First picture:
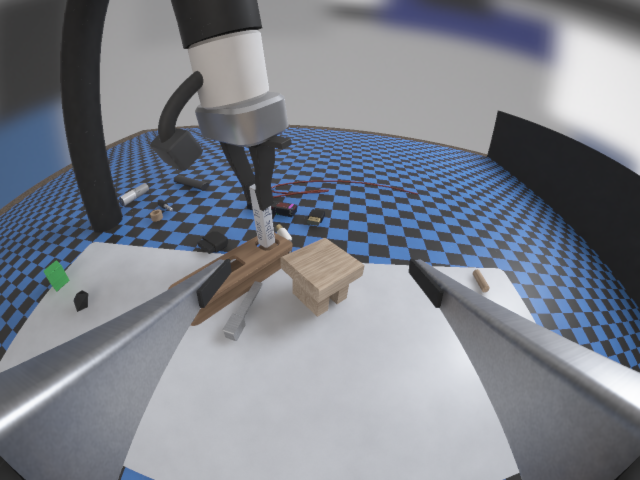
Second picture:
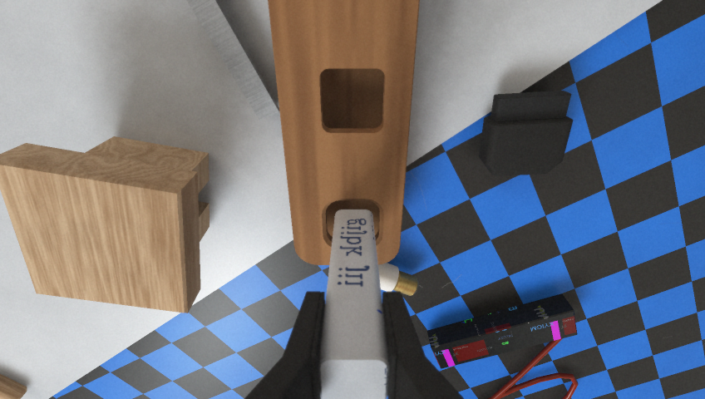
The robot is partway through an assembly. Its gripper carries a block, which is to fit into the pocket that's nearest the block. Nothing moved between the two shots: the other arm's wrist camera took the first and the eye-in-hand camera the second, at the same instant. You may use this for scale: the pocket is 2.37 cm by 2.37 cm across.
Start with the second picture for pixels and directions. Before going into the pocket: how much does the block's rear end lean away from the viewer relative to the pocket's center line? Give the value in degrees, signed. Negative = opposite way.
-5
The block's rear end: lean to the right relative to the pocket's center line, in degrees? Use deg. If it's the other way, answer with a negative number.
0
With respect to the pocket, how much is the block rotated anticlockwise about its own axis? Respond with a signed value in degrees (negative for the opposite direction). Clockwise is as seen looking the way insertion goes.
0
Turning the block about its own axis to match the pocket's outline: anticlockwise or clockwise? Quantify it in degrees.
0 deg
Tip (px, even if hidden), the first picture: (266, 242)
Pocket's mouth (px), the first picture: (267, 243)
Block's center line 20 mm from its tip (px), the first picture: (264, 229)
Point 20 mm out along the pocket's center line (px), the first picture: (266, 229)
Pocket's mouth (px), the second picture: (352, 225)
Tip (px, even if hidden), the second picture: (353, 225)
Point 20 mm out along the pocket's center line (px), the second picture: (352, 254)
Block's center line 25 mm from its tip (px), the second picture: (353, 258)
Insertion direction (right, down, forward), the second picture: [0.00, -0.49, 0.87]
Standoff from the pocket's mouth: 0.9 mm
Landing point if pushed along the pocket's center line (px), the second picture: (353, 224)
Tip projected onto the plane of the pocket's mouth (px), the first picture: (266, 243)
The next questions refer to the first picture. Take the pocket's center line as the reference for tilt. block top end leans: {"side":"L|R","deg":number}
{"side":"L","deg":4}
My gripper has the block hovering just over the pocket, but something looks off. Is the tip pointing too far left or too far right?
Too far right.
